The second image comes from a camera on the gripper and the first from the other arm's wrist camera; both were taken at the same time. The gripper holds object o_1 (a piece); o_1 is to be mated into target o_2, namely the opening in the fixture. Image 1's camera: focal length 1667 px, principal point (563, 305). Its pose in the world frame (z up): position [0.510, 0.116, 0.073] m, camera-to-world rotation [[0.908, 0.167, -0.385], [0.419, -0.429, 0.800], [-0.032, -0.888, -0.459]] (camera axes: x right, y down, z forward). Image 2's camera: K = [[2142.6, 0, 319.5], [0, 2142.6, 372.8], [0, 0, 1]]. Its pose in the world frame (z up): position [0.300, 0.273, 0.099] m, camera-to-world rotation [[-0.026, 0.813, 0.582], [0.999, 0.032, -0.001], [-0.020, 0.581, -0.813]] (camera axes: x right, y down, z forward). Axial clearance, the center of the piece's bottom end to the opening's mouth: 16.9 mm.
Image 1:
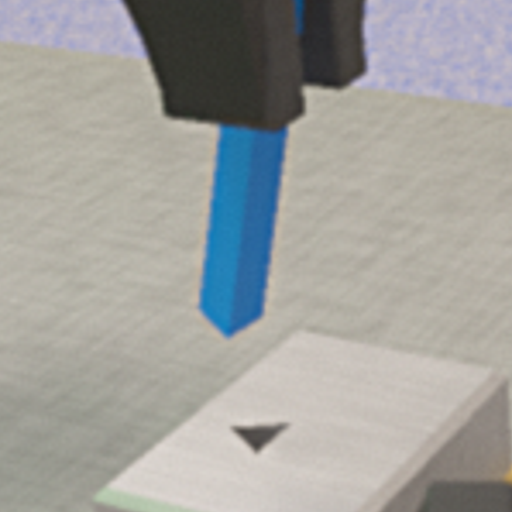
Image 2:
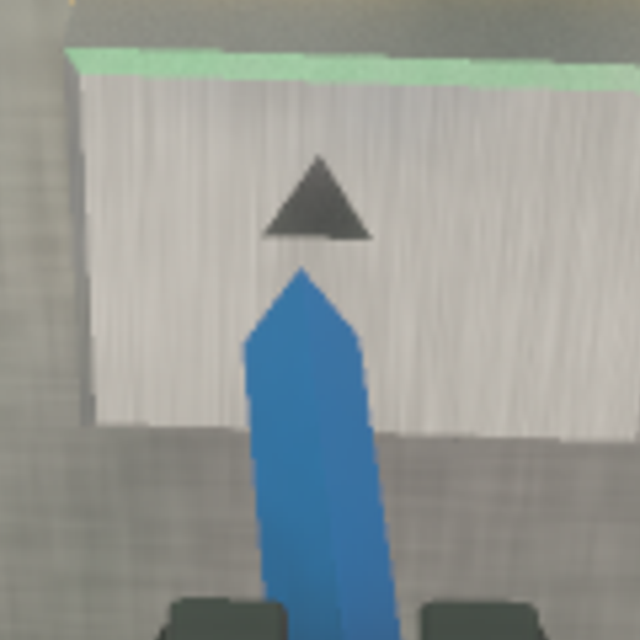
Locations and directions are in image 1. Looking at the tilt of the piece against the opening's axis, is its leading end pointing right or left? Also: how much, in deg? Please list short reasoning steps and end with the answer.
Leading end at (229, 325)
20 mm back along its center line: (246, 186)
If it were straight, that would be at (209, 185)
The difference has a component of 36.6 px right
At about 8.09 px/mm, that's 36.6 / 8.09 = 4.5 mm
Its tail end leans asin(4.5 / 20) = 13° that way, so its leading end points left
So: Left, 13 deg

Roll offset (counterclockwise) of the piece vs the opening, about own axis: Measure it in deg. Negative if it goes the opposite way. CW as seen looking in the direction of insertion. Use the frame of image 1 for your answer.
2

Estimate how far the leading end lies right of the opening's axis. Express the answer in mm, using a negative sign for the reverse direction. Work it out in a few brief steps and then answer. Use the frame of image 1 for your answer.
Leading end at (229, 325), opening at (259, 434)
Gap along the axis ≈ 16.9 mm
Pushed straight in, it lands at (244, 435)
Its miss has a component of 15.0 px left
Scale that way ≈ 7.5 px/mm
Offset = 15.0 / 7.5 = 2.0 mm
So: -2.0
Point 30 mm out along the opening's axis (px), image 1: (232, 234)
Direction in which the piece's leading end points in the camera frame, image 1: [-0.20, 0.88, 0.43]
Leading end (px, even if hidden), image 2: (300, 311)
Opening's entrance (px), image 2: (317, 210)
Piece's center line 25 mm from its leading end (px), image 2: (331, 588)
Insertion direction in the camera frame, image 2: [0.02, -0.58, 0.81]
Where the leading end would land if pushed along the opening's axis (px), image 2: (306, 190)
